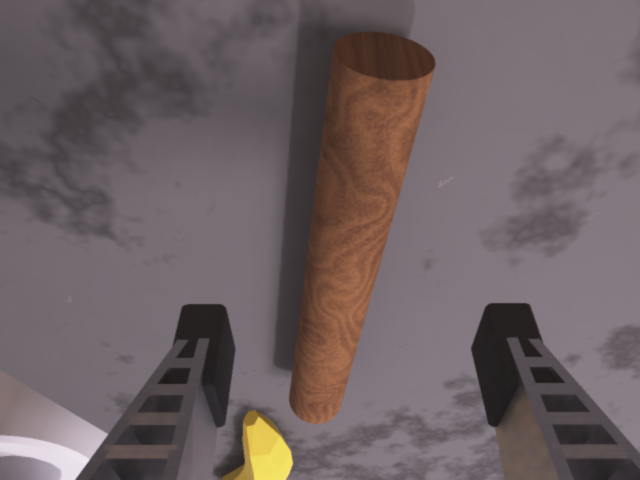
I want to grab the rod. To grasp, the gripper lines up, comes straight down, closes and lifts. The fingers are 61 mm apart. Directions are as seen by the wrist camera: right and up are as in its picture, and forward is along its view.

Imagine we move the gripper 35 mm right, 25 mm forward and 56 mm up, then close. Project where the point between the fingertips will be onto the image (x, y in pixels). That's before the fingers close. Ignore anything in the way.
(466, 123)

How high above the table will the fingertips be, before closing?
20 mm

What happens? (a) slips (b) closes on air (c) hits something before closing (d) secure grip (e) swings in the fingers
c

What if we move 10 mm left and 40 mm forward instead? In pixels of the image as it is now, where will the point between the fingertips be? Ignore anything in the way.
(316, 306)

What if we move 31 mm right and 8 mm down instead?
(478, 358)
